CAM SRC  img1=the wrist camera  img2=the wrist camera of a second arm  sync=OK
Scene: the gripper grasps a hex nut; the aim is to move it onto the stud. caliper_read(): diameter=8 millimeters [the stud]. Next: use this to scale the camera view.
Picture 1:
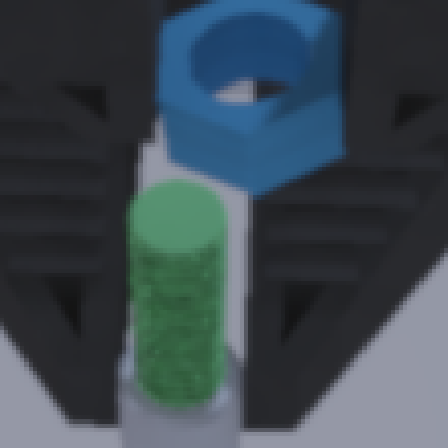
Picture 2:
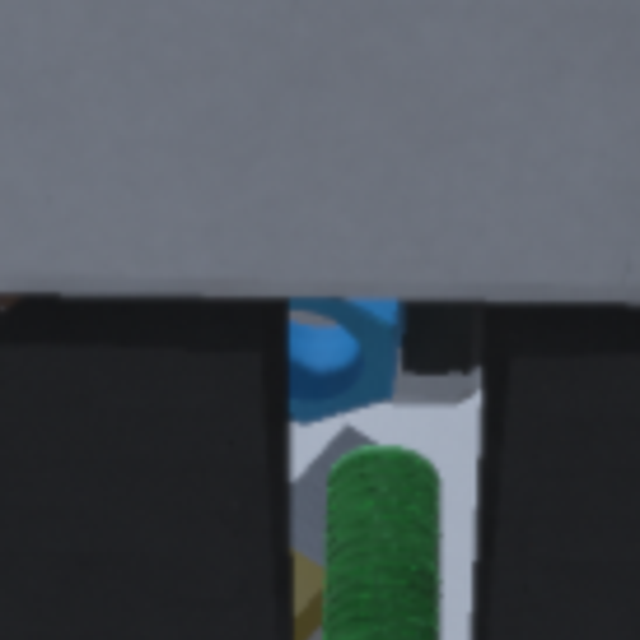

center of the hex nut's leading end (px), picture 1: (257, 123)
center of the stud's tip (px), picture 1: (178, 216)
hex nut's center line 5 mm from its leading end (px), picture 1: (251, 74)
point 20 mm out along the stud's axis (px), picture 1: (175, 35)
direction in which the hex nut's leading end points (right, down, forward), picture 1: [0.11, 0.56, 0.82]
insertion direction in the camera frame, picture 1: [0.00, 0.53, 0.85]
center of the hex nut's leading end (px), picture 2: (300, 356)
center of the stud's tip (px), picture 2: (384, 481)
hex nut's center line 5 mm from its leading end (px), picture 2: (310, 301)
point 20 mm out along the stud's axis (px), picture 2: (387, 262)
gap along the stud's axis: 10.6 mm
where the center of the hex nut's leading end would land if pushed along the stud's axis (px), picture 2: (296, 475)
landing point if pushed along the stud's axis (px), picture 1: (254, 213)
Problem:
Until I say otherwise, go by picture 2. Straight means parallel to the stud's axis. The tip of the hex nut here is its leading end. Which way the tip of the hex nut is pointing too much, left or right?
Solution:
It points too much to the left.
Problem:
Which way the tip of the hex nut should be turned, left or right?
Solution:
It should be turned to the right.
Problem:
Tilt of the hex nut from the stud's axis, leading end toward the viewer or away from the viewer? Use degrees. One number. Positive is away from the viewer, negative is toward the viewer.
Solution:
2.1
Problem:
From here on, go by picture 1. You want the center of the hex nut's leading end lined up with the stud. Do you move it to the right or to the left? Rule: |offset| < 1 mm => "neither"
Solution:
left
